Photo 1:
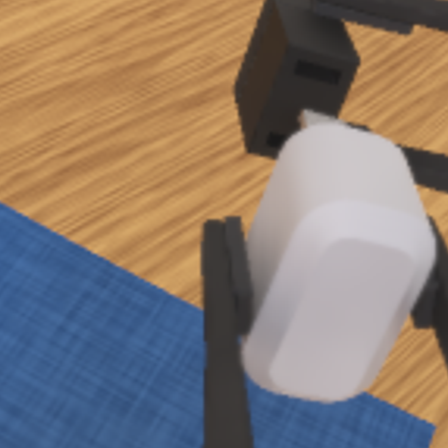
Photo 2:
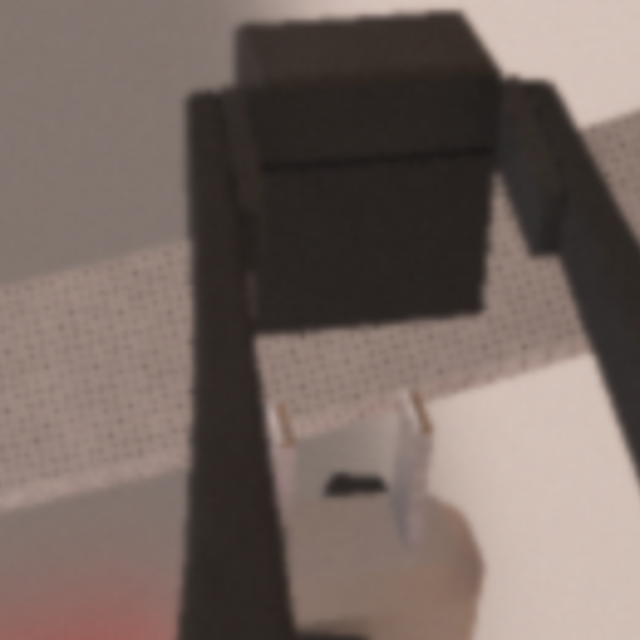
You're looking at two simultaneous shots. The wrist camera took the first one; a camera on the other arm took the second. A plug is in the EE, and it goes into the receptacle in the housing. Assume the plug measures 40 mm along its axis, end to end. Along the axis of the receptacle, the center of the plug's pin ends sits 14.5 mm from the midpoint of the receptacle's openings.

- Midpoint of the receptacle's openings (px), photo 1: [303, 108]
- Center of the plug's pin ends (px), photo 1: [306, 157]
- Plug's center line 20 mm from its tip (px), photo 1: [322, 230]
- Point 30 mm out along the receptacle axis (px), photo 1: [336, 213]
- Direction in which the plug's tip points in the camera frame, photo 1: [0.04, -0.33, 0.94]
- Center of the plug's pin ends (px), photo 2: [350, 415]
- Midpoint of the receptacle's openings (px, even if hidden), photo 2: [354, 293]
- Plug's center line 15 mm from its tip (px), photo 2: [338, 534]
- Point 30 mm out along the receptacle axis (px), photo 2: [337, 554]
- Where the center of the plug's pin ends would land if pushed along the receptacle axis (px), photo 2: [358, 282]
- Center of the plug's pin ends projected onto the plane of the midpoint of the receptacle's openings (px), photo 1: [292, 110]
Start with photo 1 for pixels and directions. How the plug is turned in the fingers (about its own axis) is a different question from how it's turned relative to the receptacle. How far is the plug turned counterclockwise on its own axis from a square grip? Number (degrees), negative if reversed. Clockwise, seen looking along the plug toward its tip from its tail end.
-16.8
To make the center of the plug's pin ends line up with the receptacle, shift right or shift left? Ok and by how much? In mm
1.7 mm right
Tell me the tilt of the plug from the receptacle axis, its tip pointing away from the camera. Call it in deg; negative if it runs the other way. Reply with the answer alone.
+2.2
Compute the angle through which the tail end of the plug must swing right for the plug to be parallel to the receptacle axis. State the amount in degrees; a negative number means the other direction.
+2.0
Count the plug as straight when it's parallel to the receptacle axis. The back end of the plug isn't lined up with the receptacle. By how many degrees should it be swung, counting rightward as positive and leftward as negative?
+2.0°
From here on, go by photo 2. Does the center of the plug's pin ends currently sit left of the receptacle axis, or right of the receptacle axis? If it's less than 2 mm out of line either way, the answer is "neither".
neither
